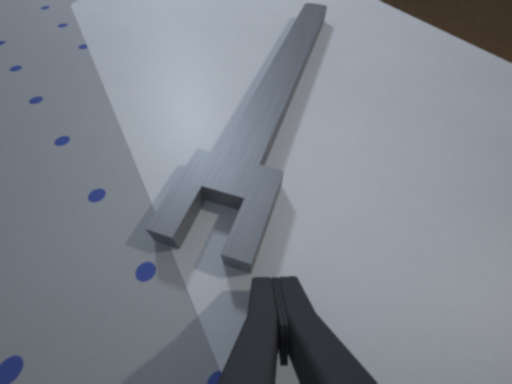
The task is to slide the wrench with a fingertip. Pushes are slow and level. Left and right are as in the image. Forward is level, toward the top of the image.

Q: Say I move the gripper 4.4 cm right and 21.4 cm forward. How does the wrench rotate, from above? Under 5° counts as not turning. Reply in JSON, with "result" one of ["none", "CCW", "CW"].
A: {"result": "none"}

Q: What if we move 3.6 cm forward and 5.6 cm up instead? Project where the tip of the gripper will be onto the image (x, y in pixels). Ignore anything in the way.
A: [282, 137]

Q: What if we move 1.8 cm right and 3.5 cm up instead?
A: [337, 266]

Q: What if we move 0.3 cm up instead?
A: [275, 291]
